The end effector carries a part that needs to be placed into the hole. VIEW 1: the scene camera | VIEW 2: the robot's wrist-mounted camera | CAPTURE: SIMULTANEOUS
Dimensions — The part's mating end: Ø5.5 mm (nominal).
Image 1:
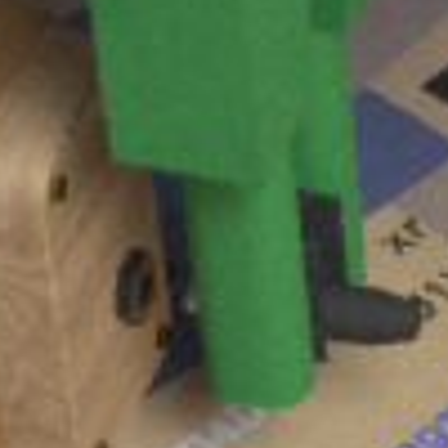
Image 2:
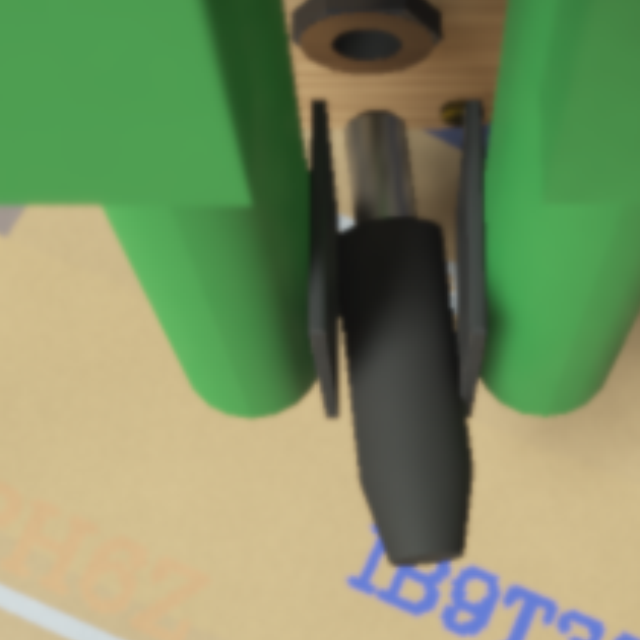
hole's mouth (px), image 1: (144, 289)
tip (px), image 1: (185, 295)
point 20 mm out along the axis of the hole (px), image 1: (258, 311)
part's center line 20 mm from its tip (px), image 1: (304, 308)
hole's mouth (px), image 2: (366, 44)
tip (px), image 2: (373, 118)
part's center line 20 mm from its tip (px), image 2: (400, 337)
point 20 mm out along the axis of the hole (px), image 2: (367, 259)
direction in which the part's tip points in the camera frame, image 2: [-0.12, -0.97, 0.23]
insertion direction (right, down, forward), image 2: [-0.01, -0.97, 0.23]
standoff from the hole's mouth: 7.0 mm
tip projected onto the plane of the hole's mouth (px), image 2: (373, 44)
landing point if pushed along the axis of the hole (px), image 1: (146, 287)

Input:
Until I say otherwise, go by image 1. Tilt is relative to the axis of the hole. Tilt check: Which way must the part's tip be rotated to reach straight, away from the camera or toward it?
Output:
The tip must be rotated 4° away from the camera.

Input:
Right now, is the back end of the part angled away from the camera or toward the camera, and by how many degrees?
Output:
Away from the camera, 4 degrees

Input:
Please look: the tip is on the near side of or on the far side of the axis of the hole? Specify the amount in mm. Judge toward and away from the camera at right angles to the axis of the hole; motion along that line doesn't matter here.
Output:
0.4 mm to the far side

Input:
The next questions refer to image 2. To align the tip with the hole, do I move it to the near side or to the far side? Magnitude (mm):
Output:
0.0 mm
